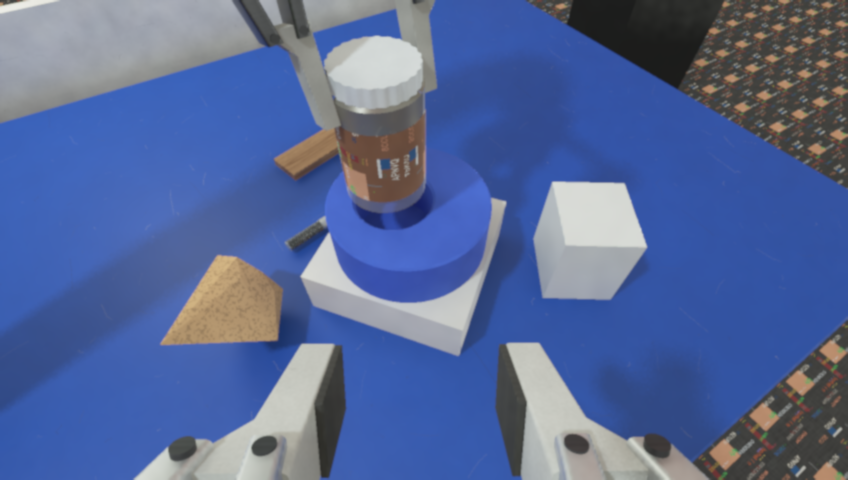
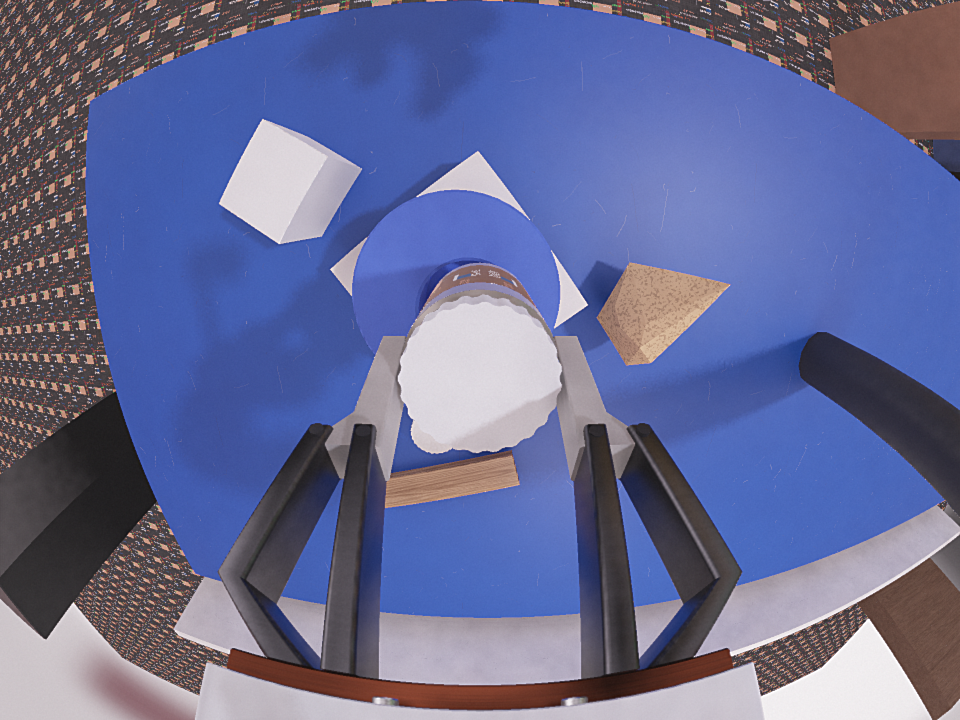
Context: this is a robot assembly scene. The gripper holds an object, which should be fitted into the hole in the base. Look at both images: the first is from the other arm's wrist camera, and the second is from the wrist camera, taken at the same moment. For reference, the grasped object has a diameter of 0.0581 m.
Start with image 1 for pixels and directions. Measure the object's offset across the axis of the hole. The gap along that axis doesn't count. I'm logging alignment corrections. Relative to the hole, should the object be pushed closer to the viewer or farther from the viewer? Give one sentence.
It should be pushed farther from the viewer.

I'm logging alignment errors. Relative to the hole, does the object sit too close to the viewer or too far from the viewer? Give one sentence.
It sits too close to the viewer.

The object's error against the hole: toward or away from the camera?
Toward

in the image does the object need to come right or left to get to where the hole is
right

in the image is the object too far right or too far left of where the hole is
too far left
